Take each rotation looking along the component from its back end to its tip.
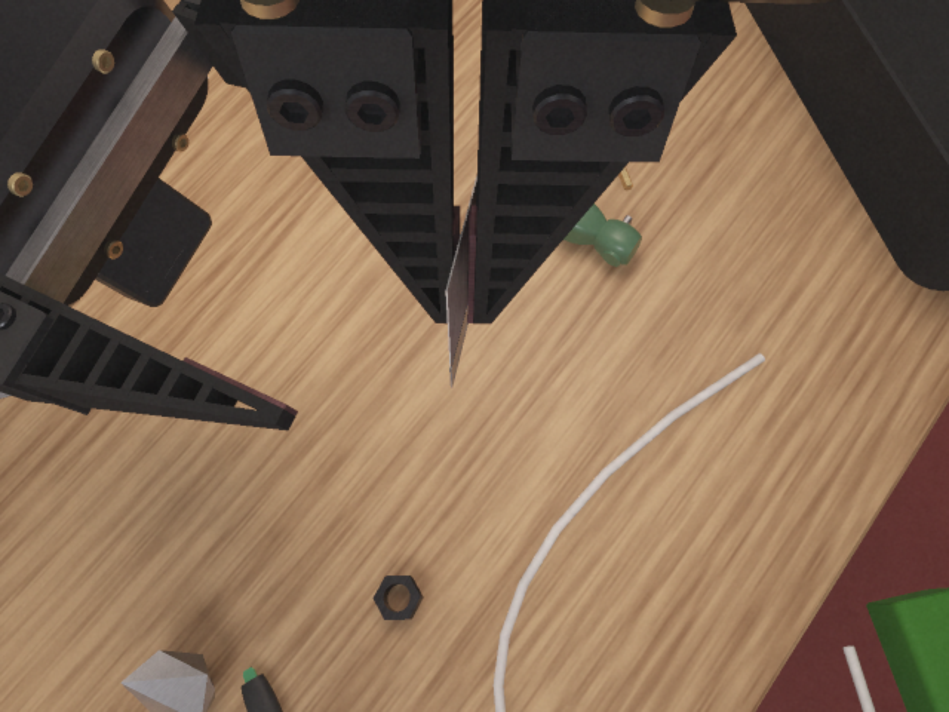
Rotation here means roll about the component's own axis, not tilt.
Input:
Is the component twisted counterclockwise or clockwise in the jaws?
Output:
clockwise

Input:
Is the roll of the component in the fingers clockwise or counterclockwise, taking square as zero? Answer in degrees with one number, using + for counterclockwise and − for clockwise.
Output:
-12
